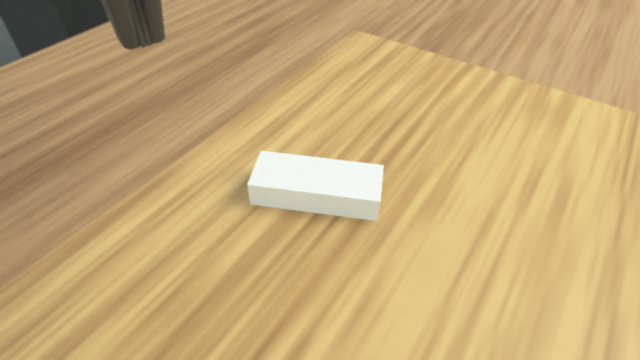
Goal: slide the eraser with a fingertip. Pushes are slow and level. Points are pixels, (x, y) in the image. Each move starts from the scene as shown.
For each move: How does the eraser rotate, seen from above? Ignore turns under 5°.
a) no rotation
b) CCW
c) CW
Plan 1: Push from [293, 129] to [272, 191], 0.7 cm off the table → b
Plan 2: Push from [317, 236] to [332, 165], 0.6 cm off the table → b
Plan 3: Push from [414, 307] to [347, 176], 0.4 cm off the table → b
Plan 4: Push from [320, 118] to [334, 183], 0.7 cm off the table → c
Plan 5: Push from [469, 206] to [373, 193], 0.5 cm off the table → a
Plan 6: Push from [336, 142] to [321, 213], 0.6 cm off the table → c
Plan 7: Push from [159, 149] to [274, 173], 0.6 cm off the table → a
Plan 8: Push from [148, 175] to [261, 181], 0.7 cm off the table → a
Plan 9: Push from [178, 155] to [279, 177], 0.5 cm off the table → a
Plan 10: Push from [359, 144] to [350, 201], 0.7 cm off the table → c
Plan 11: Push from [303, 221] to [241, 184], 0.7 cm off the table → c
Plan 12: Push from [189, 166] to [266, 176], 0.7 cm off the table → a
